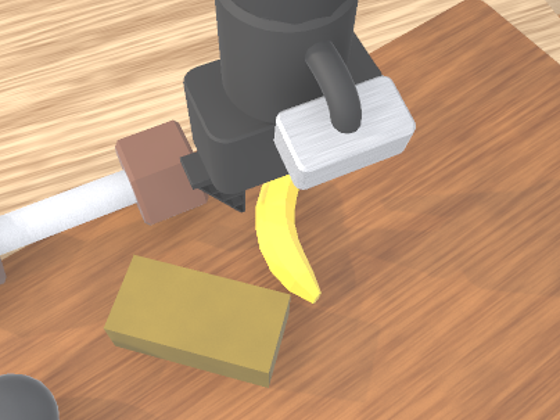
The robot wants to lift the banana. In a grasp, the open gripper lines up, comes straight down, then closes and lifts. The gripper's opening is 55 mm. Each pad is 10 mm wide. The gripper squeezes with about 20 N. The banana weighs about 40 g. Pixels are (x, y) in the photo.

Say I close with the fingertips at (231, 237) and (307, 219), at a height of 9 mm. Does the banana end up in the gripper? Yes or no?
Yes
